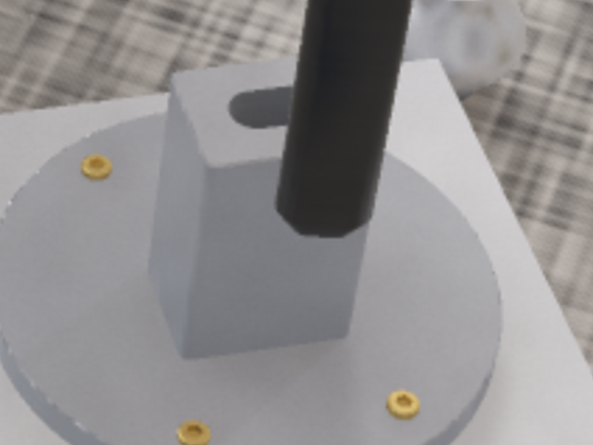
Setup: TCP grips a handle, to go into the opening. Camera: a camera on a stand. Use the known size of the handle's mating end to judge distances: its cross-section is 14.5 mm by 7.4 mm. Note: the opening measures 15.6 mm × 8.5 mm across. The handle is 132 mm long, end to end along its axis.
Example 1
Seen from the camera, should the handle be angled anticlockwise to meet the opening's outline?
Yes

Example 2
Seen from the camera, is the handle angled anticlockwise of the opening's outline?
No

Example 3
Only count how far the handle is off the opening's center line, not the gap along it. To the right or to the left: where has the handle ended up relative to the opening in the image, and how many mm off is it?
To the right, 9.4 mm

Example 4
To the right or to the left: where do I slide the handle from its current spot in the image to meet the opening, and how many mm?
To the left, 9.4 mm

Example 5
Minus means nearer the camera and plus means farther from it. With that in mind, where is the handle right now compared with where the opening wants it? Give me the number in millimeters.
-26.8 mm

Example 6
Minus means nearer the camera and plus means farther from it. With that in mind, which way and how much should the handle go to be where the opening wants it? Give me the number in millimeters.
+26.8 mm

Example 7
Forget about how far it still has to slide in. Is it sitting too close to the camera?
Yes
